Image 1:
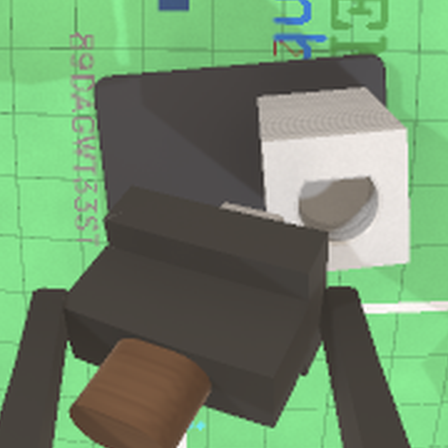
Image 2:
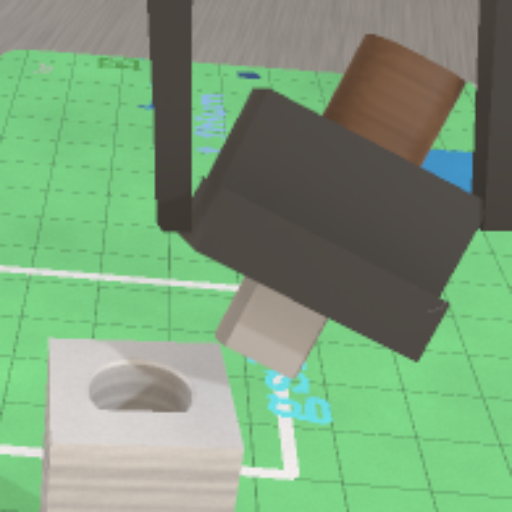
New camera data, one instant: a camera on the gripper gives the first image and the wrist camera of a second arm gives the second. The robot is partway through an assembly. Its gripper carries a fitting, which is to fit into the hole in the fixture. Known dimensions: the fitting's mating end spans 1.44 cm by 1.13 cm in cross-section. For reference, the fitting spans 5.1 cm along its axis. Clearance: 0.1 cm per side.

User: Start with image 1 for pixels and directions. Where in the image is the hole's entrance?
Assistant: [338, 205]
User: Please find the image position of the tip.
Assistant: [254, 224]
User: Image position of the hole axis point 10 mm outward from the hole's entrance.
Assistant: [345, 222]
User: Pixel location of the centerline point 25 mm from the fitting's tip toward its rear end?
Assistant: [196, 317]
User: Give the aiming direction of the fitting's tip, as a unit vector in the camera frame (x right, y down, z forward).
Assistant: [0.46, -0.45, 0.76]
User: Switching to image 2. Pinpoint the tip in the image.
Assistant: [253, 357]
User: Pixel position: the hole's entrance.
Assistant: [140, 389]
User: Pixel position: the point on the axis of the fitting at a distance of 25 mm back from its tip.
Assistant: [331, 214]
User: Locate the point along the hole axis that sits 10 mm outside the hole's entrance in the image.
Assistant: [146, 336]
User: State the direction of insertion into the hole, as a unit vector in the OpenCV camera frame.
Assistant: [-0.05, 0.86, 0.52]
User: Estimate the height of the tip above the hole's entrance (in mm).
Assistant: 7
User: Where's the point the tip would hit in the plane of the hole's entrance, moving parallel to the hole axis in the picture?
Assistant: [248, 393]
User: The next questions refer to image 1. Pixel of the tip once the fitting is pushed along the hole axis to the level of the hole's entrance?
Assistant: [253, 212]
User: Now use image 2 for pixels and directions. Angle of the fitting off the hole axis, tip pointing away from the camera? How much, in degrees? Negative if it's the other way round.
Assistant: -24.9
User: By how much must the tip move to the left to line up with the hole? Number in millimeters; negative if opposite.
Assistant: 17
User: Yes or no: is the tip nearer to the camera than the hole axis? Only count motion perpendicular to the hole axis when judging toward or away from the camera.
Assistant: No
